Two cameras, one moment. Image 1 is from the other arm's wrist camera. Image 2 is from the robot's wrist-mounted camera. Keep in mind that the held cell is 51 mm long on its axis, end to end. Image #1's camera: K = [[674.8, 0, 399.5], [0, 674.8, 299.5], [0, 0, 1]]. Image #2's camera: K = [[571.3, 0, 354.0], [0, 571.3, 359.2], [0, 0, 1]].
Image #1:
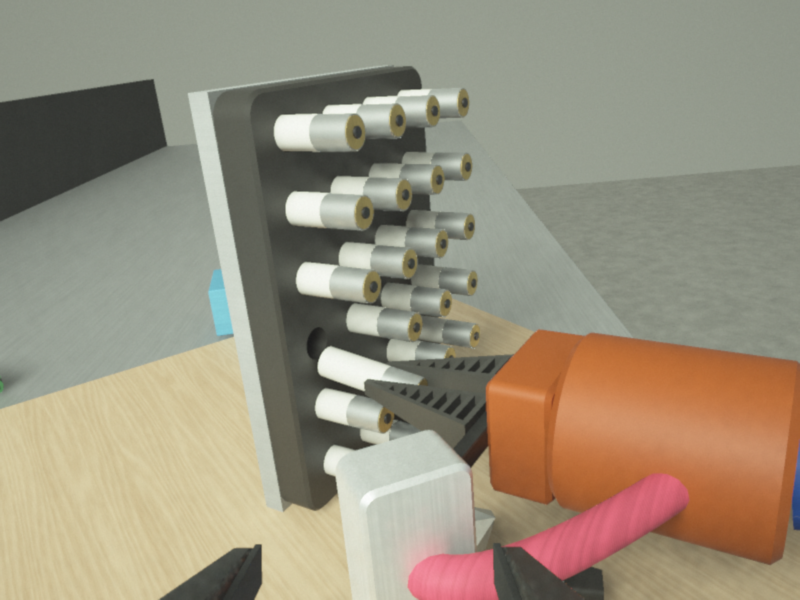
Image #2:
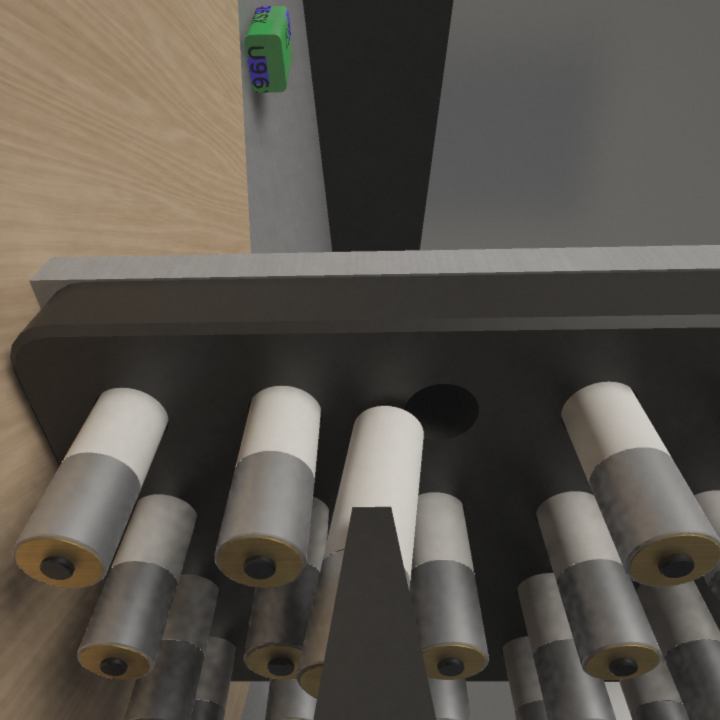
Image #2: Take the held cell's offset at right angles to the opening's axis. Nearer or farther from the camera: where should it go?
nearer
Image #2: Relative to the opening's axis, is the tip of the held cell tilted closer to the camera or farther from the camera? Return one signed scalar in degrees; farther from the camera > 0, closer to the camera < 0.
0
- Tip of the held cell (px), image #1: (326, 361)
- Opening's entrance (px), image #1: (316, 343)
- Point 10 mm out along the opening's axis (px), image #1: (334, 346)
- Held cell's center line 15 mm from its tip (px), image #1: (353, 370)
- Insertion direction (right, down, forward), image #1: [-0.86, -0.11, 0.50]
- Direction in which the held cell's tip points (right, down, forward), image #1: [-0.87, -0.24, 0.43]
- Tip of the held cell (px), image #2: (388, 430)
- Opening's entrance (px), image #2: (441, 412)
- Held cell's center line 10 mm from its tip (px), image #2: (382, 467)
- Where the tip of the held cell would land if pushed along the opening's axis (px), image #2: (388, 427)
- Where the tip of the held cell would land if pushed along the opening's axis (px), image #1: (324, 360)
